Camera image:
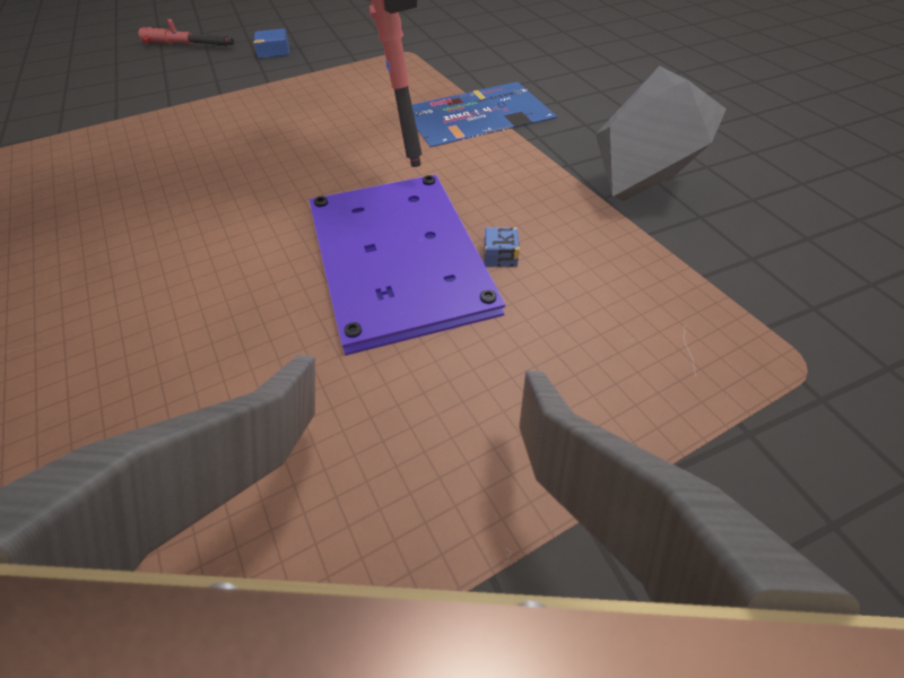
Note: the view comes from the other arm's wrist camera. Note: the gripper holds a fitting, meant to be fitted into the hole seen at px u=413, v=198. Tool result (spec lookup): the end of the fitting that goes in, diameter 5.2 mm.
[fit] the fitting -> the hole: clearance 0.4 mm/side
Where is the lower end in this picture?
[416, 165]

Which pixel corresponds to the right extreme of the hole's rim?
[419, 198]

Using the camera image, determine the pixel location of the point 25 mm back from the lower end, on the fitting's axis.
[406, 113]

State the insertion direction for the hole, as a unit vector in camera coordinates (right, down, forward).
[0.02, 0.63, 0.77]

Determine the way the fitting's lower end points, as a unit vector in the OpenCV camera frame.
[0.15, 0.73, 0.67]

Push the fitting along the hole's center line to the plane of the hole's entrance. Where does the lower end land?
[417, 185]

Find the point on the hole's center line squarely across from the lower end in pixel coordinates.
[411, 179]

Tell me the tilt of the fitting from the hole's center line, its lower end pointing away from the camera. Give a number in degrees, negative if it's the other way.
-9

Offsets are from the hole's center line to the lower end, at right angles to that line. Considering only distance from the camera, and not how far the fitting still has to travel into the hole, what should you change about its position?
Move it closer to the camera

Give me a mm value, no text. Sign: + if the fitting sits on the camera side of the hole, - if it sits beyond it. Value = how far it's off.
-12

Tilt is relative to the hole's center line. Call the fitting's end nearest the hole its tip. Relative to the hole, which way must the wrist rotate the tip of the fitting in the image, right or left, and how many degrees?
Left, 6 degrees

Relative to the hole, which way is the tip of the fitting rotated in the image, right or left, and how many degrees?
Right, 6 degrees
